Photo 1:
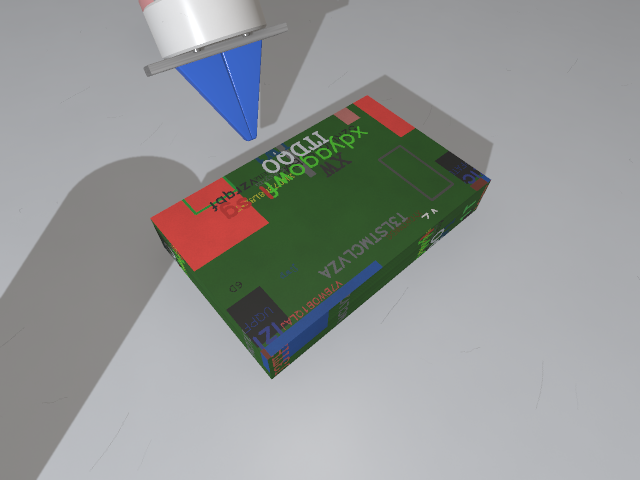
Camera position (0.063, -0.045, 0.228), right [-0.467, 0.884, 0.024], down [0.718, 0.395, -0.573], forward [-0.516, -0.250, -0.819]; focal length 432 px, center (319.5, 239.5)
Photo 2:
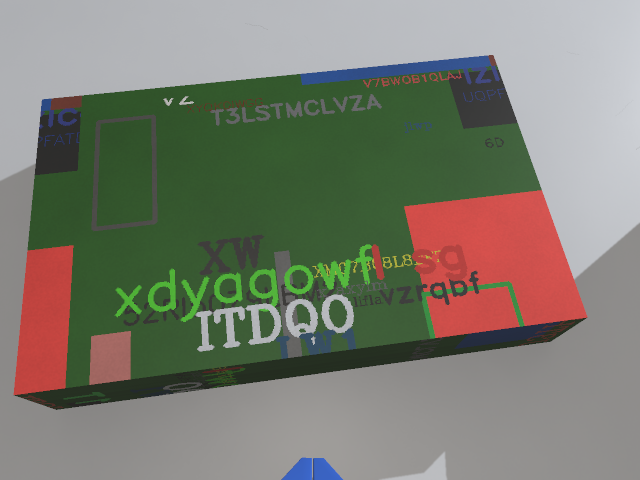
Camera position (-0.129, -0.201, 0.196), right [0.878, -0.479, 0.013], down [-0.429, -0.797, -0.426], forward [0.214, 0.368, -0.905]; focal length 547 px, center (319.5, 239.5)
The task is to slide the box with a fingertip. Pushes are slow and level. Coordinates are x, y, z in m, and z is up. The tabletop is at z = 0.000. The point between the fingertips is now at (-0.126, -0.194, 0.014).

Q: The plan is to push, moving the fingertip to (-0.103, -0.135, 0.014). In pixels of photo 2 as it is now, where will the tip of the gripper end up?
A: (288, 278)

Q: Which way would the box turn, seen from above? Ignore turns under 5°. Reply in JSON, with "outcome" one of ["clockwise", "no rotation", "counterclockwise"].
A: {"outcome": "no rotation"}
